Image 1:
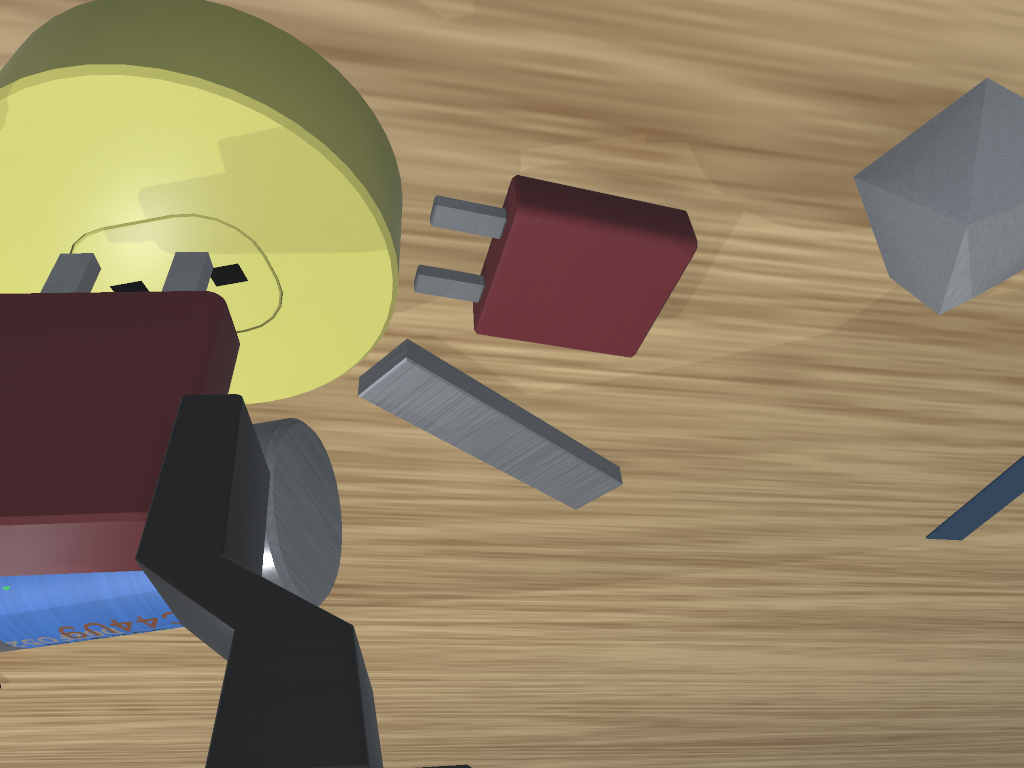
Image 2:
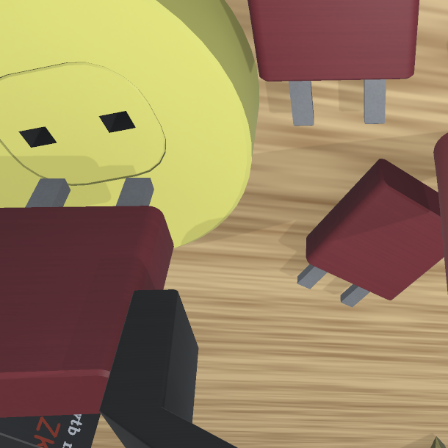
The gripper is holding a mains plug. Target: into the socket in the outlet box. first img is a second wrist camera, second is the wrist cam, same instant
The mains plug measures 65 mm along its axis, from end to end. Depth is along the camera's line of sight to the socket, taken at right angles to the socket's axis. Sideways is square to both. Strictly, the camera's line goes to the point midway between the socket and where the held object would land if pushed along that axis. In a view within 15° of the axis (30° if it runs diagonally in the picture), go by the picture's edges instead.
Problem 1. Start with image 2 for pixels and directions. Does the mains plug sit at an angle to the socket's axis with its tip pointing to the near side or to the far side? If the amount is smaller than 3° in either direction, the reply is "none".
none
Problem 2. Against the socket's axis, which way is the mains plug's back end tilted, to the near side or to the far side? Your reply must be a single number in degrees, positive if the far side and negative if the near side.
0
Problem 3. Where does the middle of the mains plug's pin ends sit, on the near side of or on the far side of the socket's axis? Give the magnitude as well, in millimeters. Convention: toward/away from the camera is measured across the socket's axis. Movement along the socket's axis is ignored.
far side, 8.3 mm
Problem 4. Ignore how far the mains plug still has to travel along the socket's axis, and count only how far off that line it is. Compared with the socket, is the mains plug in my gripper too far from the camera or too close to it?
It's too far from the camera.
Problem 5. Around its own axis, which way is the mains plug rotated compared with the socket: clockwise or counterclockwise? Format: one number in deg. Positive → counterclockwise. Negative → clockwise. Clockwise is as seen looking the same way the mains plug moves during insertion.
-12
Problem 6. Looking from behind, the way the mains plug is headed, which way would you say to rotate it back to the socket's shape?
Counterclockwise.
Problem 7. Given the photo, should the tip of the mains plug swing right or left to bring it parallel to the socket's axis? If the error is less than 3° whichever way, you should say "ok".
ok
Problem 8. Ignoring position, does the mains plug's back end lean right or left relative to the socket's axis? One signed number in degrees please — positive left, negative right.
0
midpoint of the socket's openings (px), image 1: (179, 283)
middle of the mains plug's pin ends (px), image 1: (138, 258)
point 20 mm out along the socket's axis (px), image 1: (156, 349)
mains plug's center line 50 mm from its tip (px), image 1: (55, 464)
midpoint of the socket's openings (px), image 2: (77, 129)
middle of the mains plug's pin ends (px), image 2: (98, 182)
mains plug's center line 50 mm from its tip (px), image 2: (35, 334)
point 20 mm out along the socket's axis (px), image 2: (52, 178)
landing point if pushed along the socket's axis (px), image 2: (104, 167)
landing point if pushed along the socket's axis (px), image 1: (147, 238)
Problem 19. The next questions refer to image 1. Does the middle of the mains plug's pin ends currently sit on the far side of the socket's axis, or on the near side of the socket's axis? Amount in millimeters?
near side, 9.1 mm
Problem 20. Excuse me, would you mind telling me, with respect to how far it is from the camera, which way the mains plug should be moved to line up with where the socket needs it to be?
Farther from the camera
